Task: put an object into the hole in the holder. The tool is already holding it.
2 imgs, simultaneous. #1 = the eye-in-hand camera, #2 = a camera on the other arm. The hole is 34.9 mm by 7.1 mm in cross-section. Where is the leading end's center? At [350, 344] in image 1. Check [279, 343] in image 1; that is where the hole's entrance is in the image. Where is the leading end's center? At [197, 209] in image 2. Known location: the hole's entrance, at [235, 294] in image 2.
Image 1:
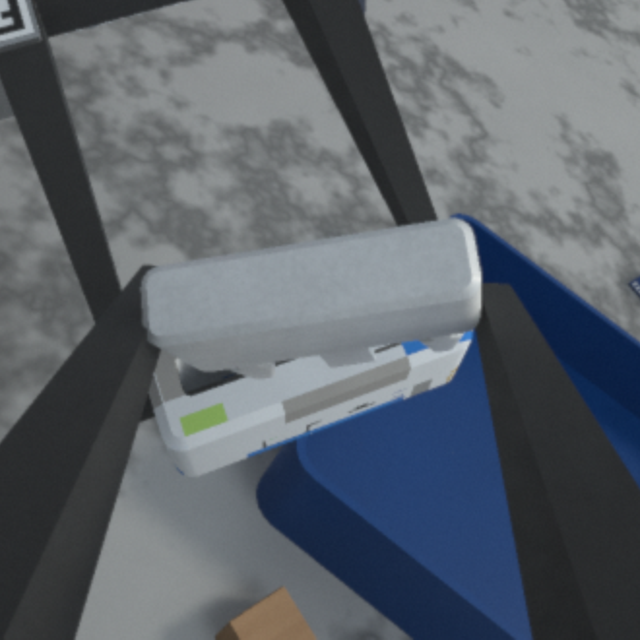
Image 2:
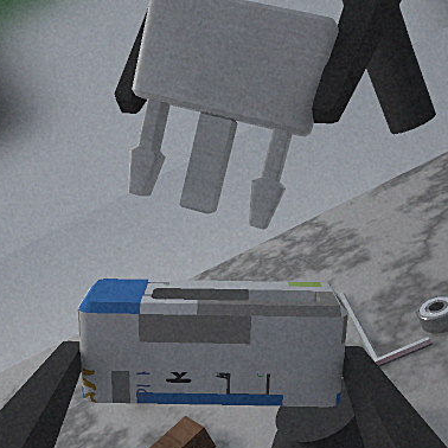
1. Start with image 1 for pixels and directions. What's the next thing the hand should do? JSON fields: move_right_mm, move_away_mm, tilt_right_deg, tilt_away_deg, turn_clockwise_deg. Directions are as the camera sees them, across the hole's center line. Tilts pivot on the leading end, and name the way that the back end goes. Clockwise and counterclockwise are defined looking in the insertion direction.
{"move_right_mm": -11.3, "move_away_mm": 4.8, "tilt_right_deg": 10, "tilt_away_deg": 10, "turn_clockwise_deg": -14}

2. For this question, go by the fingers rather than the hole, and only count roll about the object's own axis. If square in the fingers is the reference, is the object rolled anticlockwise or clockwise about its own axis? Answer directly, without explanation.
Anticlockwise

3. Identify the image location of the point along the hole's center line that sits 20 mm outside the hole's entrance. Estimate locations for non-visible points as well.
[278, 299]

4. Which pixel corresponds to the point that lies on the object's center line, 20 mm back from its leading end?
[332, 318]

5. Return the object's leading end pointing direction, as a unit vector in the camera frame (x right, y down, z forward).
[0.13, 0.33, 0.93]

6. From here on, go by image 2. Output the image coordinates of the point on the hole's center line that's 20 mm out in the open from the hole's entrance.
[238, 199]

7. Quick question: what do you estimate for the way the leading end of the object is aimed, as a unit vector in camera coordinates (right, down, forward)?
[-0.23, 0.95, 0.23]

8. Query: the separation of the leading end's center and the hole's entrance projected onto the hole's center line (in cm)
1.60 cm

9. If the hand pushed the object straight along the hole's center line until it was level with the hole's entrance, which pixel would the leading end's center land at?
[197, 280]

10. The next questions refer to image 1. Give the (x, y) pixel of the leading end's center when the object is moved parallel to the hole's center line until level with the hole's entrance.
[345, 375]

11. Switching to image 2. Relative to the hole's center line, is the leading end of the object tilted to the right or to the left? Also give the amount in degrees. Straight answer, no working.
Left, 13°

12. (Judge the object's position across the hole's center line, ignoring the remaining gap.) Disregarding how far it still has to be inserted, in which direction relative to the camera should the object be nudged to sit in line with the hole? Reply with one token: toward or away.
toward

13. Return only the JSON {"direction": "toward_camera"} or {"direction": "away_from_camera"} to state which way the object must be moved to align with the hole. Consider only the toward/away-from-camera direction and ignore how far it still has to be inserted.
{"direction": "toward_camera"}
